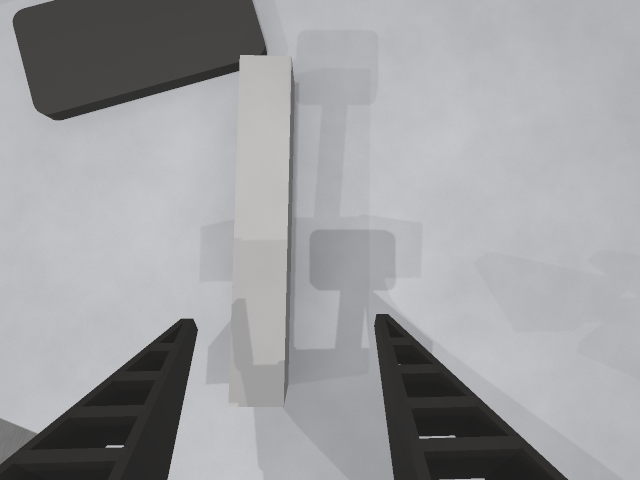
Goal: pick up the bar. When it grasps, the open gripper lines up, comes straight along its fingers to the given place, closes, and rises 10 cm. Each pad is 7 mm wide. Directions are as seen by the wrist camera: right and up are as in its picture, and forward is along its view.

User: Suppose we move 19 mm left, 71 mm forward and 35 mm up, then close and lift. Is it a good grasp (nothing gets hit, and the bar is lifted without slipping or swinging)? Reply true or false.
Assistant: true

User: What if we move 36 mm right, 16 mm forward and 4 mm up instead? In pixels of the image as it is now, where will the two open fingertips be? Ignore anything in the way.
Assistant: (303, 302) and (458, 298)

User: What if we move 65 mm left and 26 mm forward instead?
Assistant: (65, 307) and (212, 304)

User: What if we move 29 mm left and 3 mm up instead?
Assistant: (109, 315) and (289, 311)

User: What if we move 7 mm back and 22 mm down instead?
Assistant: (187, 398) and (378, 393)
